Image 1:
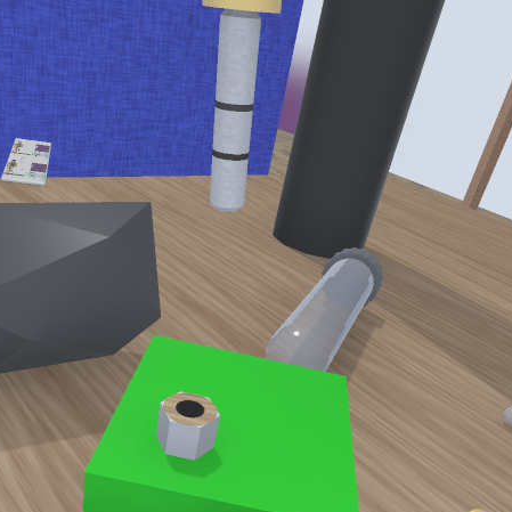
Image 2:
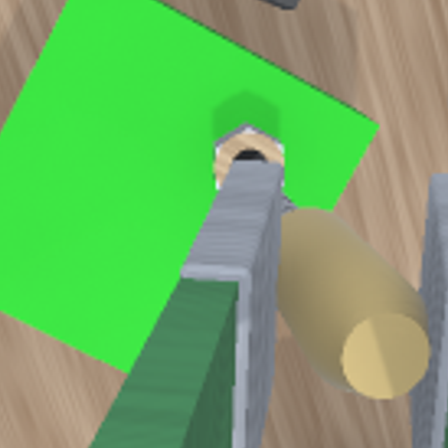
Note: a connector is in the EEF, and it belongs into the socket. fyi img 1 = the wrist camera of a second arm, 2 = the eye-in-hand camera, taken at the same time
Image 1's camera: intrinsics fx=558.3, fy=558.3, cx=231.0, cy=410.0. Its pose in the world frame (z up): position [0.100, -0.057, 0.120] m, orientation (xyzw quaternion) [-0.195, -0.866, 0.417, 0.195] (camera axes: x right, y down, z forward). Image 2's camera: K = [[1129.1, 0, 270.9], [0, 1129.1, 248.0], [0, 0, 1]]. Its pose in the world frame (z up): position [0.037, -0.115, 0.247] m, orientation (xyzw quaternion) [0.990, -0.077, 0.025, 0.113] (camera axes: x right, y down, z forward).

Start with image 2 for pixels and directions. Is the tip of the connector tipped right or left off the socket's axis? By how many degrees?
Left, 5°
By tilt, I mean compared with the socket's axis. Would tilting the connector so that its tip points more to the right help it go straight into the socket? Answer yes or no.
yes
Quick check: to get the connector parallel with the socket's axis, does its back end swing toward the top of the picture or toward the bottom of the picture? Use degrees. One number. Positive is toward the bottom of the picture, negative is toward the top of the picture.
-1
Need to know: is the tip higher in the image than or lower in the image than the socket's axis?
Higher
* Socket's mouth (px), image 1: (190, 408)
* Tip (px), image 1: (226, 207)
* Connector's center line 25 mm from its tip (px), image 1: (238, 47)
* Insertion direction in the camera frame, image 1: [-0.18, 0.80, 0.58]
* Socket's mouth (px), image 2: (249, 167)
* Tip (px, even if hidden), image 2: (267, 207)
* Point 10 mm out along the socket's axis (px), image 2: (252, 176)
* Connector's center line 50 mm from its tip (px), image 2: (346, 306)
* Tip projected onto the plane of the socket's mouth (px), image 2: (250, 158)
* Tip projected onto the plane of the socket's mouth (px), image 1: (191, 413)
